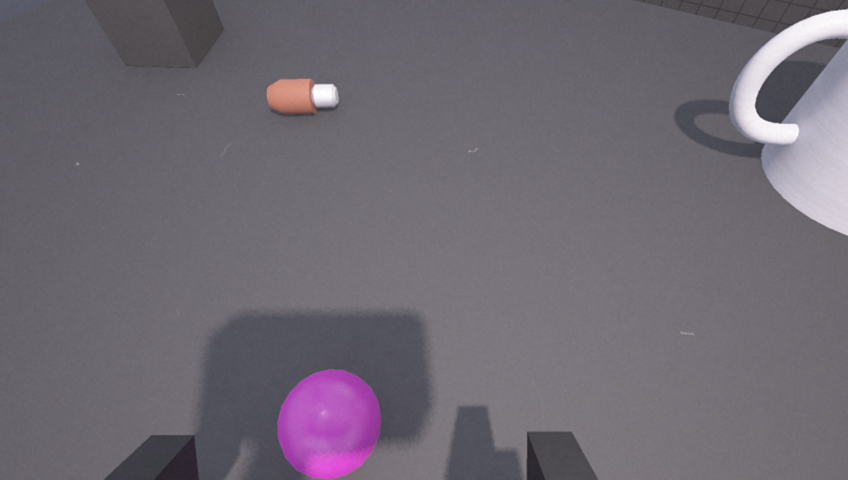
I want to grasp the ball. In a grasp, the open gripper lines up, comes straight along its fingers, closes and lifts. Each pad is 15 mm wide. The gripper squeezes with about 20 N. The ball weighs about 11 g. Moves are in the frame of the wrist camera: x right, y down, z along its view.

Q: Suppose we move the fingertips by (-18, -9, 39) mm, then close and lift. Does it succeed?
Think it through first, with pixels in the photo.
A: Open fingertips: (204, 370) and (435, 367)
Their height above the table: 35 mm
Way in: clear.
The fingers overlap it by 3 mm from their tips.
They meet a corner or a slope.
That's too steep for friction to hold.
Answer: No.
